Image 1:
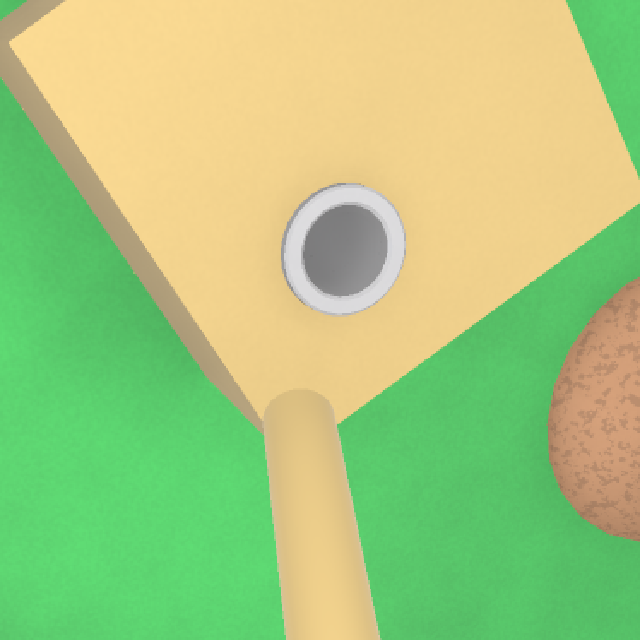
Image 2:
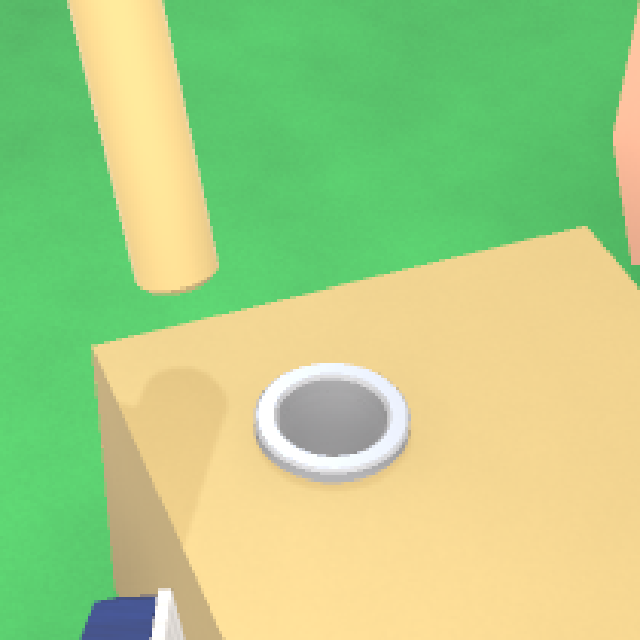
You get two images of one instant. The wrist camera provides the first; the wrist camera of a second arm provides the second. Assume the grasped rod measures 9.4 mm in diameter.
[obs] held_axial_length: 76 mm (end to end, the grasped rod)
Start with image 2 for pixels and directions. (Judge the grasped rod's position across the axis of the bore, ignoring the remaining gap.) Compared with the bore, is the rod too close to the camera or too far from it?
Too far
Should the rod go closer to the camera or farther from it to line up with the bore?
Closer
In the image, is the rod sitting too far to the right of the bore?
No
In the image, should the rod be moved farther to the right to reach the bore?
Yes
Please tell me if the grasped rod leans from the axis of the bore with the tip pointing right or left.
right
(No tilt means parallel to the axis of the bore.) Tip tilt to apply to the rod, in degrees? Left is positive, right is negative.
+11°
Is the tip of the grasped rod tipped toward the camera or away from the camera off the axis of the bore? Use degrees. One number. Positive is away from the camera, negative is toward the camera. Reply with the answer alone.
-17
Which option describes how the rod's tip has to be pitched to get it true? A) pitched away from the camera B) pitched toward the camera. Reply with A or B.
A
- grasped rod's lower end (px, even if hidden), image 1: [298, 416]
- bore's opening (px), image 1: [347, 252]
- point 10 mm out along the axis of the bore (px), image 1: [377, 265]
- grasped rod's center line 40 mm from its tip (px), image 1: [330, 624]
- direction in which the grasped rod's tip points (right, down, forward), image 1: [-0.02, -0.60, 0.80]
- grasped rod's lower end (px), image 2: [179, 279]
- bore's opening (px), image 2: [333, 413]
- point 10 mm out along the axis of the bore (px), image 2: [335, 347]
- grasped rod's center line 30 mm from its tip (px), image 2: [119, 20]
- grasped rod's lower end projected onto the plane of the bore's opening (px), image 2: [181, 333]
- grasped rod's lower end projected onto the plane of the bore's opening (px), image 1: [277, 398]
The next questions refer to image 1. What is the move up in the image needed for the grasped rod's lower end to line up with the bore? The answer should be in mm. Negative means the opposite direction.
19
